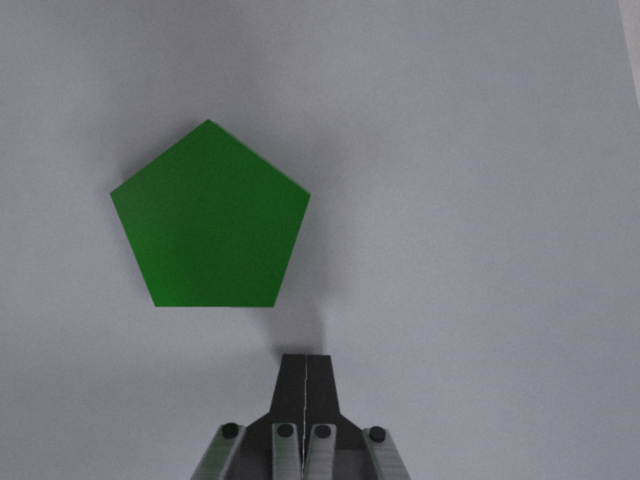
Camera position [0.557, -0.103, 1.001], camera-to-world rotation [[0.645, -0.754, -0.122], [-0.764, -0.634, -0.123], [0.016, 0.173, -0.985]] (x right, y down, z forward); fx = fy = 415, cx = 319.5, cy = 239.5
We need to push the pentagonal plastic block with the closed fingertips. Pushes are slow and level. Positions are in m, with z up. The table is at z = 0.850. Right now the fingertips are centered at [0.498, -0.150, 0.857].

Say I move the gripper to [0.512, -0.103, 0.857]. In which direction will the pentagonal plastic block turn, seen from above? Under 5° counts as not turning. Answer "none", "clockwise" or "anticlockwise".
none
